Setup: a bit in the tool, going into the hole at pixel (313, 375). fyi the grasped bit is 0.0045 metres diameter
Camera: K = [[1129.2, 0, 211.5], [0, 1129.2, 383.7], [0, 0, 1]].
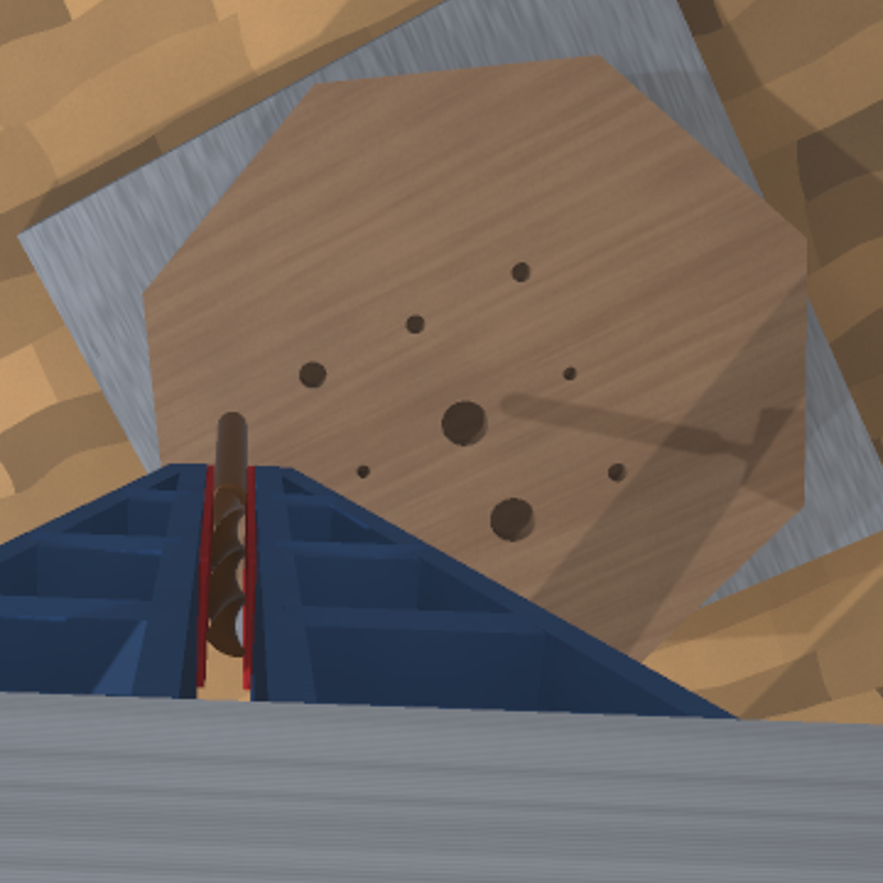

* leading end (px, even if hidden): [232, 424]
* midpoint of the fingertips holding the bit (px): [229, 520]
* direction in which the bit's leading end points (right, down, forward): [0.03, -0.31, 0.95]
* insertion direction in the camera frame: [0.09, -0.20, 0.97]
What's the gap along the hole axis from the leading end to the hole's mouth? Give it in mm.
Unclear from nearly end-on: roughly 33 to 56 mm. A look from the side would help.
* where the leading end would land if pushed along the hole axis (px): [248, 372]
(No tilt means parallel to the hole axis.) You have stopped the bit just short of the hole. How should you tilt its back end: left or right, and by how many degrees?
Left, 3.5°
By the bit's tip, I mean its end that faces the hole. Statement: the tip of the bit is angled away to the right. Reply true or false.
false
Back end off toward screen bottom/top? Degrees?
Toward screen bottom, 6.0°
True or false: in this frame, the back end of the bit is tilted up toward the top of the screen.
False
